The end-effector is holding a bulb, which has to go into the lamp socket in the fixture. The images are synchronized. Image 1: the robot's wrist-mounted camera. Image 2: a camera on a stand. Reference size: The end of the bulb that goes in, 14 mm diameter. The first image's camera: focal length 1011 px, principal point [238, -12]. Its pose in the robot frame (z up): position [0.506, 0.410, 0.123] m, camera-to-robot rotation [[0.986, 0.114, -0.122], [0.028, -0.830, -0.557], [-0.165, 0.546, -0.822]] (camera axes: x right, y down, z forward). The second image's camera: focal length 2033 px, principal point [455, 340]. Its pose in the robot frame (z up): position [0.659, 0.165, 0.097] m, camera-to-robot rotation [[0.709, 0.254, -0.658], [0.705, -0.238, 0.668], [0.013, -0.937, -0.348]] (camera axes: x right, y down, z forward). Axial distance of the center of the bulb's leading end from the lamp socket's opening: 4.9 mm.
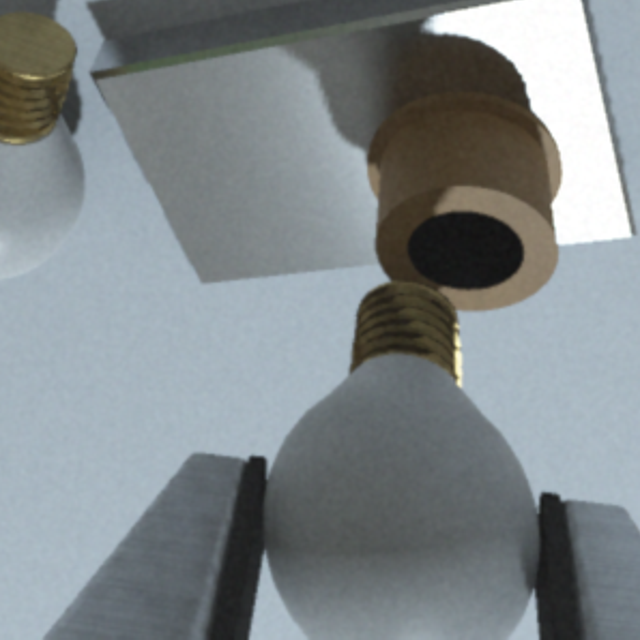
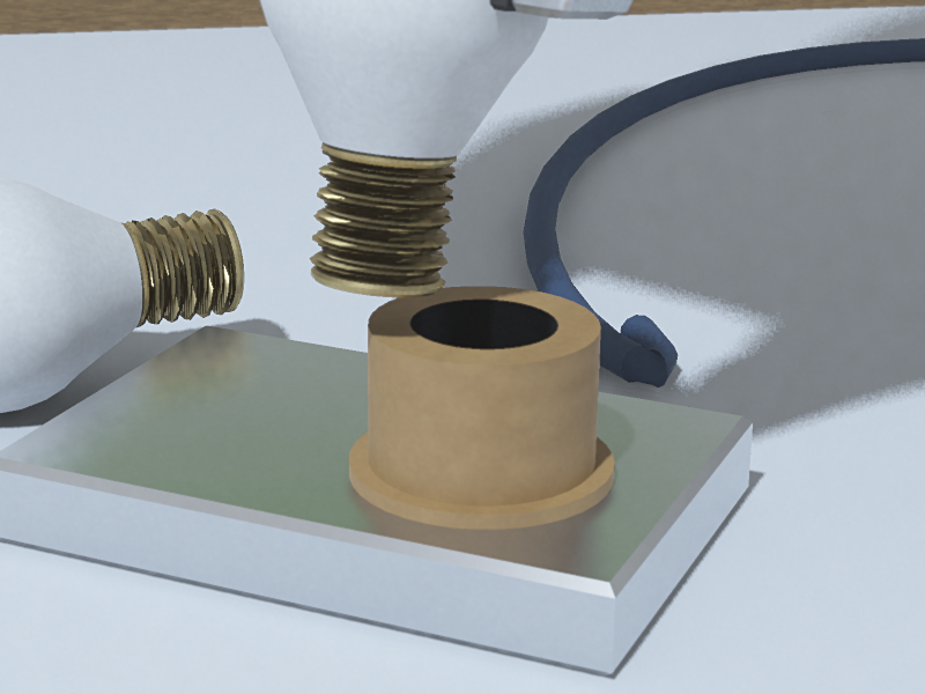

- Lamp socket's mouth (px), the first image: [465, 251]
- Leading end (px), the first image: [407, 317]
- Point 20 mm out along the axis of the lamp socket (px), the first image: [468, 381]
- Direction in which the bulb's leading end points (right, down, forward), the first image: [0.18, -0.41, 0.89]
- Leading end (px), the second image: [376, 283]
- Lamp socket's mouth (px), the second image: [484, 323]
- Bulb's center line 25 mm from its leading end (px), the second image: [401, 34]
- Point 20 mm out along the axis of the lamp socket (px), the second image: [487, 133]
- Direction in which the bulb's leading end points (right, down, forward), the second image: [-0.10, 0.97, 0.23]
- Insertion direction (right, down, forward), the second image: [-0.01, 0.94, 0.35]
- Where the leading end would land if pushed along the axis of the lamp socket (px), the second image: [376, 328]
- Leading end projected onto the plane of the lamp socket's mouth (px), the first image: [408, 289]
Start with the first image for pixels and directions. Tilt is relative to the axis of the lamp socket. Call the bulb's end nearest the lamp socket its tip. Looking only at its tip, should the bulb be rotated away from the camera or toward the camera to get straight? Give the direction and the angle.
Toward the camera, 9°
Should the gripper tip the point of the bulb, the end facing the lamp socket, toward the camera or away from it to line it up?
Toward the camera
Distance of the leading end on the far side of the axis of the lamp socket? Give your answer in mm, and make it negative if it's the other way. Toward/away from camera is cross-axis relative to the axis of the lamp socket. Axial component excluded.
8
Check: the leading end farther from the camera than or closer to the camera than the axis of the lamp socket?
Farther
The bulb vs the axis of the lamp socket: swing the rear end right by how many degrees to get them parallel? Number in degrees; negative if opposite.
0
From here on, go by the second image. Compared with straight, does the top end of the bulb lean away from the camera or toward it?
away
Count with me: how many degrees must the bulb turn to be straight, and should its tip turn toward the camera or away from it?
7 degrees, away from the camera.
